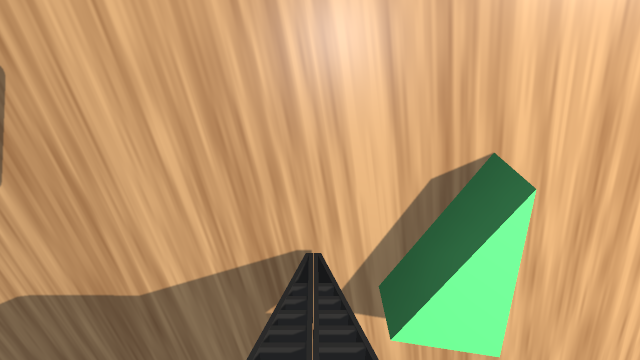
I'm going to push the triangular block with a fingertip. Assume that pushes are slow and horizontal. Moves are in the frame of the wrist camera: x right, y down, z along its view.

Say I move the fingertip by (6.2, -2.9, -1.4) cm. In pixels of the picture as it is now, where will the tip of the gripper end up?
(477, 200)

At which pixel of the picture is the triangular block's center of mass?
(457, 276)

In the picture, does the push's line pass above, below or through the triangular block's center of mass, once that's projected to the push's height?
Above it

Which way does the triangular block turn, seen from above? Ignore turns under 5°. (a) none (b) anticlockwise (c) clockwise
c
